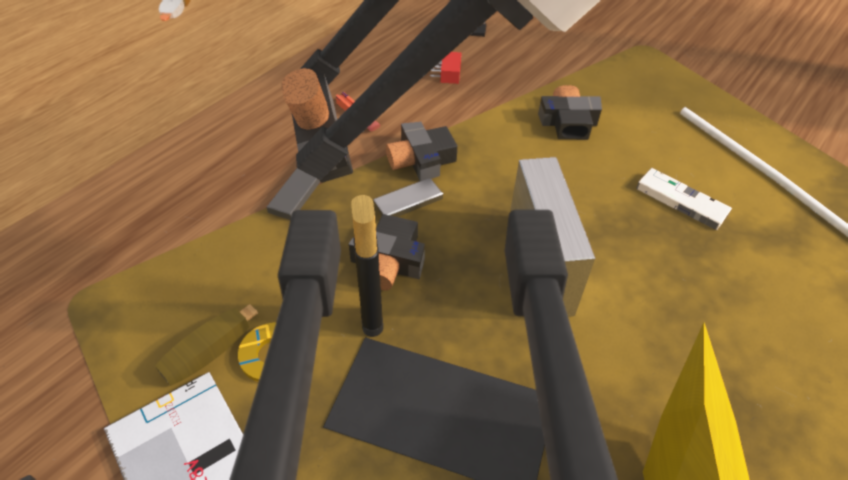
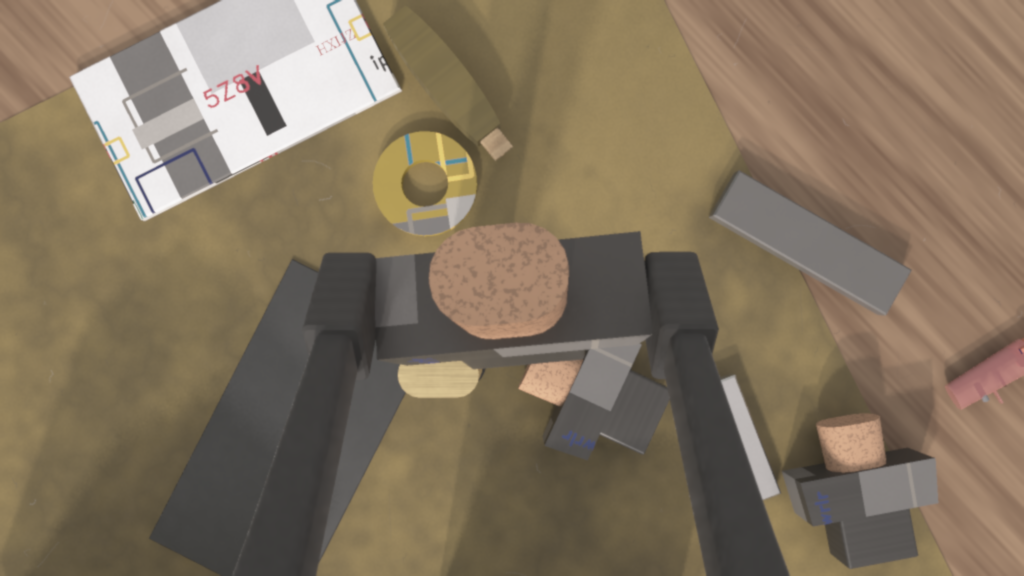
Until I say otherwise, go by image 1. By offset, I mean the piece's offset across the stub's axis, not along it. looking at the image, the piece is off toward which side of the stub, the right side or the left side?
the left side

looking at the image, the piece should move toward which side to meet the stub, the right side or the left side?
the right side

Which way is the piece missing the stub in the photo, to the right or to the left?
It's missing it to the left.

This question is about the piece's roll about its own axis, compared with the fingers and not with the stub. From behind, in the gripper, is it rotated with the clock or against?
against

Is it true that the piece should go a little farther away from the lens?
No

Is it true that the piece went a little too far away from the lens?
Yes

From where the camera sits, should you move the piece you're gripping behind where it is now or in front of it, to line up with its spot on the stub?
In front

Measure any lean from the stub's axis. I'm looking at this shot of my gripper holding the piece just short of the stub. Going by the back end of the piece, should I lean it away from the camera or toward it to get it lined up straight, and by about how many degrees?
Away from the camera, 6°

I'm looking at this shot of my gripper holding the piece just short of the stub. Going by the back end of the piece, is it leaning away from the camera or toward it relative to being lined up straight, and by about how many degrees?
Toward the camera, 6°

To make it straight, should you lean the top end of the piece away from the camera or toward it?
away

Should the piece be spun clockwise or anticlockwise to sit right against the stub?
clockwise

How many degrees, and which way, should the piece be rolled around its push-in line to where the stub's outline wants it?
5° clockwise.

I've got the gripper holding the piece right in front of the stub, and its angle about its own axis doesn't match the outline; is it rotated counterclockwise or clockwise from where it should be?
It's rotated 5° counterclockwise from where it should be.

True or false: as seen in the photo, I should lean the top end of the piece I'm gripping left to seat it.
False
